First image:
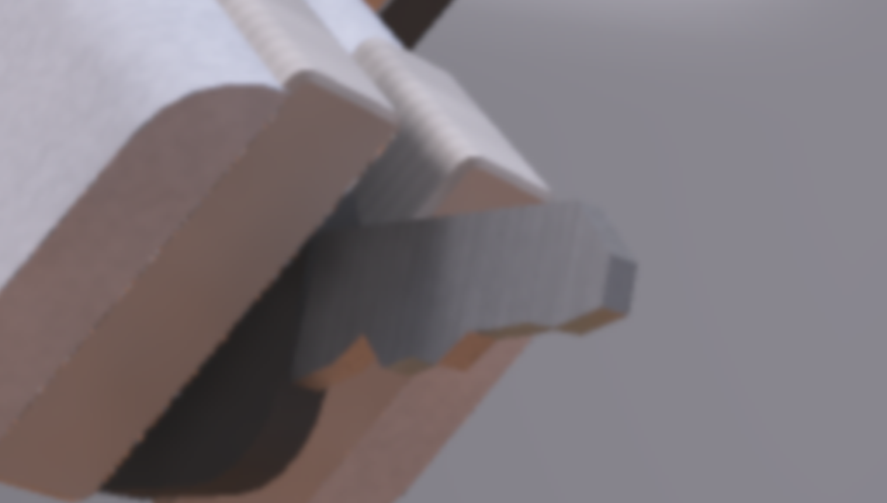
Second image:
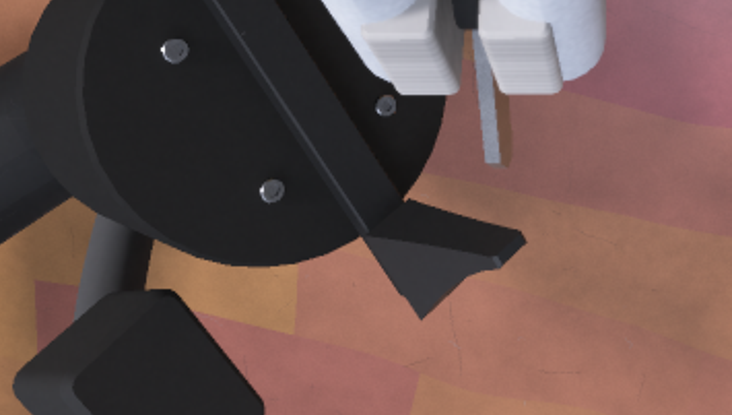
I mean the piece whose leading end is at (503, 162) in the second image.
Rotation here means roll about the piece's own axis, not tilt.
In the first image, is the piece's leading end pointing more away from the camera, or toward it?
toward

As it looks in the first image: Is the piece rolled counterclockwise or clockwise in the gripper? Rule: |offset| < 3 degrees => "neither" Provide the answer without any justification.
counterclockwise
